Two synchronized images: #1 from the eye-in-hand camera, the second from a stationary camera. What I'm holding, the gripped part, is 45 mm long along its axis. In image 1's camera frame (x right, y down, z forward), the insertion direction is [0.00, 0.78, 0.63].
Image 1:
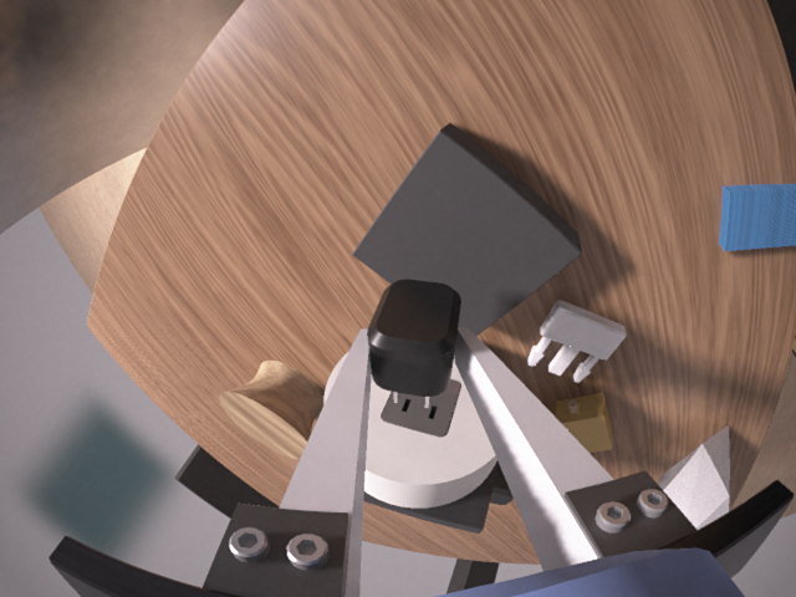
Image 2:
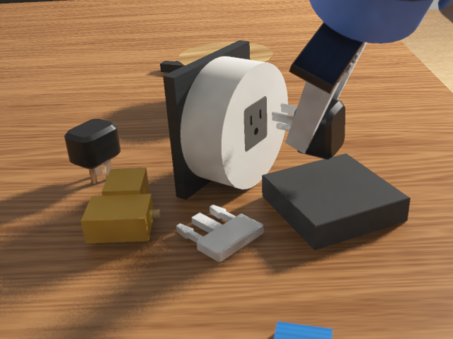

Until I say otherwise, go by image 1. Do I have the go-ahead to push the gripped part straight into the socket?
Not yet. Turn the gripped part 7° clockwise, as seen from its tail end. Move the gripped part 3.7 mm to the right and 6.1 mm away from the viewer. Then push it straight in.
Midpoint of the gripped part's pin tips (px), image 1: (415, 390)
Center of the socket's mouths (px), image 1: (422, 400)
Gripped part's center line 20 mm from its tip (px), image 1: (415, 358)
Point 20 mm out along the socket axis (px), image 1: (424, 373)
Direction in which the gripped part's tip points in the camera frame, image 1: [0.01, 0.79, 0.62]
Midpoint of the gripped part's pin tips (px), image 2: (277, 118)
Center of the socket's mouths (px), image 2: (256, 123)
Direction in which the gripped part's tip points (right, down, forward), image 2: [-0.84, -0.23, 0.50]
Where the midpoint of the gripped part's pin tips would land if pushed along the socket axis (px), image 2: (257, 114)
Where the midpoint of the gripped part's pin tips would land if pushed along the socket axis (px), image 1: (414, 410)
